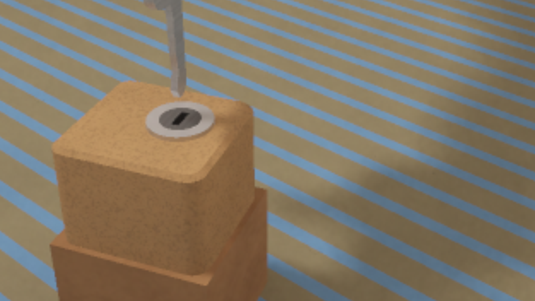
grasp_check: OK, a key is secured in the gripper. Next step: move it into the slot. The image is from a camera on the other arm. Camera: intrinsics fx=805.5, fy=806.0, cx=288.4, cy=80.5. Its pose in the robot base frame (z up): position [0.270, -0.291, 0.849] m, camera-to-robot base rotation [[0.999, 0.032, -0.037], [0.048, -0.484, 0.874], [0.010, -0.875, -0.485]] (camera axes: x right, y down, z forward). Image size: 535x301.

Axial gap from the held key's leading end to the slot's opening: 8.4 mm
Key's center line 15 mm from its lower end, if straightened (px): x=175, y=51
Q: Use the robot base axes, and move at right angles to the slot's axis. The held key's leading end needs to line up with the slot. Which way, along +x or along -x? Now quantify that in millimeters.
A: 0.0 mm
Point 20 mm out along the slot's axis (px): x=176, y=61
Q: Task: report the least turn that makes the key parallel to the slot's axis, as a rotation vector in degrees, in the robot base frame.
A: [0, 0, 0]
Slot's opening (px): x=180, y=118
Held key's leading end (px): x=178, y=95
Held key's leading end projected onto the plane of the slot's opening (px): x=180, y=118
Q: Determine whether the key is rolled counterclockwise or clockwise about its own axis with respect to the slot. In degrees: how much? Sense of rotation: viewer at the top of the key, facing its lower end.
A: Hard to tell from this view: probably between 11.0° clockwise and 22.0° counterclockwise. A closer look or another angle would help.
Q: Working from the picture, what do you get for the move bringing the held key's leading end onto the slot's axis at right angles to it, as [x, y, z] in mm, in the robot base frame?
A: [0.0, 0.0, 0.0]
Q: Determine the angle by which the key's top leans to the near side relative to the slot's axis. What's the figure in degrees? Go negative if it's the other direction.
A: -0.1
